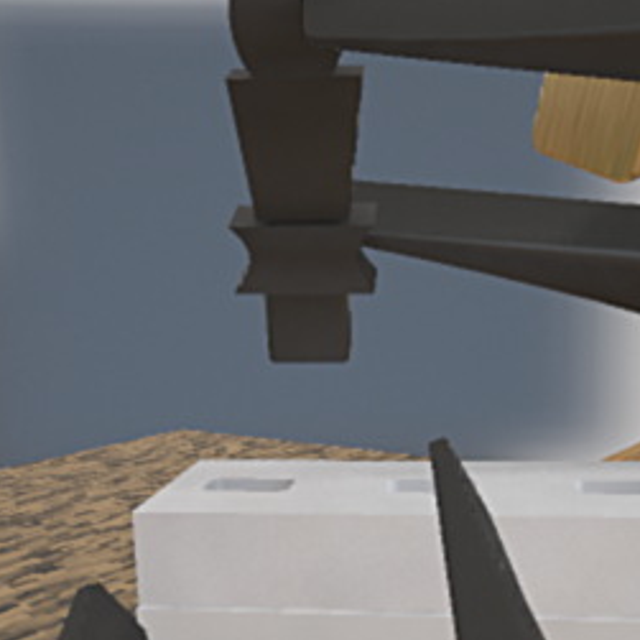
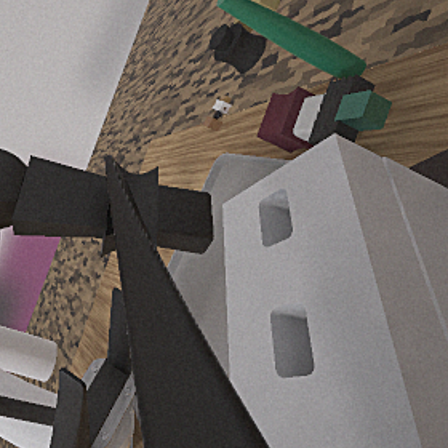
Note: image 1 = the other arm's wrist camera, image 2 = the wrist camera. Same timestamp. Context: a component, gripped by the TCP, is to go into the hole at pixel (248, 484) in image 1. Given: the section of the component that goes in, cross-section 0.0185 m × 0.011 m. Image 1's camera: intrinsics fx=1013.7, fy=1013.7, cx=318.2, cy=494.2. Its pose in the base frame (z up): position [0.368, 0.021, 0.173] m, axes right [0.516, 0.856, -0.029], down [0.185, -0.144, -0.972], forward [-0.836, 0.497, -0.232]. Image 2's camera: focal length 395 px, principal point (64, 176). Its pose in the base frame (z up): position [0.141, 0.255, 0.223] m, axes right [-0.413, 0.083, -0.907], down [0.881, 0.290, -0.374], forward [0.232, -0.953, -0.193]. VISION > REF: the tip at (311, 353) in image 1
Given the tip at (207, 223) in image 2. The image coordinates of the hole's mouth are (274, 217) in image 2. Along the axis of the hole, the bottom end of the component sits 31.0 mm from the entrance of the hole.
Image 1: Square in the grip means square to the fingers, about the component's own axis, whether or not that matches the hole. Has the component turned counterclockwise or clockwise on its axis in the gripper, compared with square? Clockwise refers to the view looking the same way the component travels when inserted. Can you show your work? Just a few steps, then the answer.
Across its tip, its midline runs from (273, 353) to (349, 353)
Square in the fingers, that would run from (275, 360) to (346, 346)
So it's rolled about 25° clockwise
So: clockwise

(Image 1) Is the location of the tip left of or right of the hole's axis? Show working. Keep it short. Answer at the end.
Tip at (311, 353), hole at (248, 484)
Gap along the axis ≈ 31.0 mm
Pushed straight in, it lands at (315, 483)
Its miss has a component of 66.4 px right
Scale that way ≈ 4.19 px/mm
Offset = 66.4 / 4.19 = 15.8 mm
So: right

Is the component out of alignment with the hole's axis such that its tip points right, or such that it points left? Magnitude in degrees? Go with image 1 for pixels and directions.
right, 2°

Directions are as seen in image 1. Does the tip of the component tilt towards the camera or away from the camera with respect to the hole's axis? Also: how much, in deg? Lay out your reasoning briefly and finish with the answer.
If it were straight, the component would be seen about 85° from end-on
It's seen about 64° from end-on
Its tail end leans 85 - 64 = 21° towards the camera, so its tip points away from the camera
So: away, 21°
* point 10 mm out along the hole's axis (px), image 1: (246, 443)
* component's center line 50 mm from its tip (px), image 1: (299, 130)
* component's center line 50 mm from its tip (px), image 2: (55, 199)
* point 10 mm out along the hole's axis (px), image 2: (252, 207)
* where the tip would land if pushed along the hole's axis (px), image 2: (283, 255)

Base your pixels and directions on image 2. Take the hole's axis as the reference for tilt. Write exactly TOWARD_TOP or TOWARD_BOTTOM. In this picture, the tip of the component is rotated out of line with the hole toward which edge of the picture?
TOWARD_TOP

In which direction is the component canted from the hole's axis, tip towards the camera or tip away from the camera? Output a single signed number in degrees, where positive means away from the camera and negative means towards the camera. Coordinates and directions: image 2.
-14

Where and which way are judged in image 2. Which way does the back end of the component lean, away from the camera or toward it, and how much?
Away from the camera, 14 degrees.
